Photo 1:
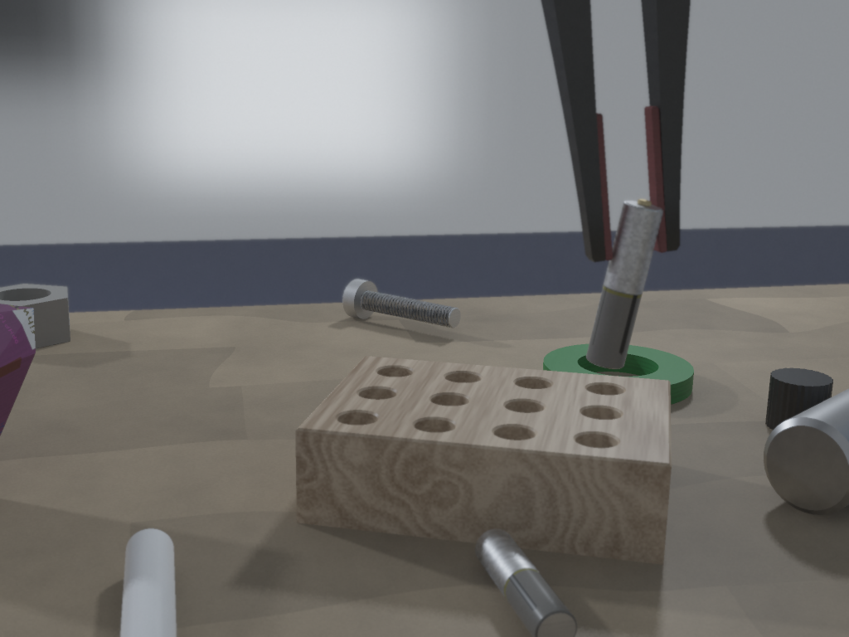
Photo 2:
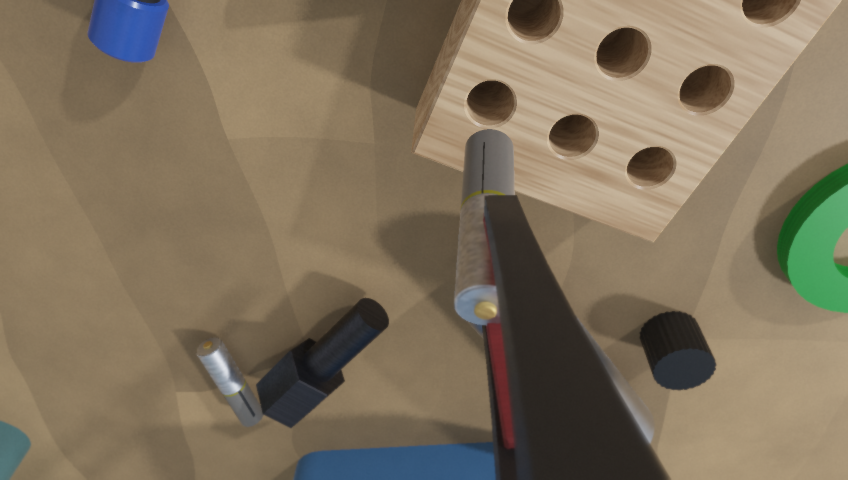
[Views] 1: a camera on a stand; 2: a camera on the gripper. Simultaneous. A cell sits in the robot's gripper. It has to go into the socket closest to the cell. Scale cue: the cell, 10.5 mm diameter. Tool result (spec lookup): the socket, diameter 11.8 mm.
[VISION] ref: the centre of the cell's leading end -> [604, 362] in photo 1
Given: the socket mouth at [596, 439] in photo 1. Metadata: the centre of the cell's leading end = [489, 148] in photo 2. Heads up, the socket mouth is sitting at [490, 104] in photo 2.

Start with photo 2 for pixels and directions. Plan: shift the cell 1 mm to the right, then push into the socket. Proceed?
No. Tilt the cell's back end 4.6° to the right and 8.6° nearer to the camera, pivoting on its tip. Then make that move, and slide it straight in.
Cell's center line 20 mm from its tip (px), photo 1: [621, 292]
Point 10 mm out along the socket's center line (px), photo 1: [598, 405]
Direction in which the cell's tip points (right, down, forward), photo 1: [-0.19, 0.94, 0.28]
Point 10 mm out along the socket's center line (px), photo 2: [492, 121]
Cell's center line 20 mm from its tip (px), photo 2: [487, 210]
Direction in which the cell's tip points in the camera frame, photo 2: [0.09, -0.70, 0.70]
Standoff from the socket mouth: 23 mm
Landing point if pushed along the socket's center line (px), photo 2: [484, 105]
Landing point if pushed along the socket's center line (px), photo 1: [599, 441]
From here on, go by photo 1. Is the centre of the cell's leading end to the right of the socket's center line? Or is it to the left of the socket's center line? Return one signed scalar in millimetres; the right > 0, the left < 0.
1
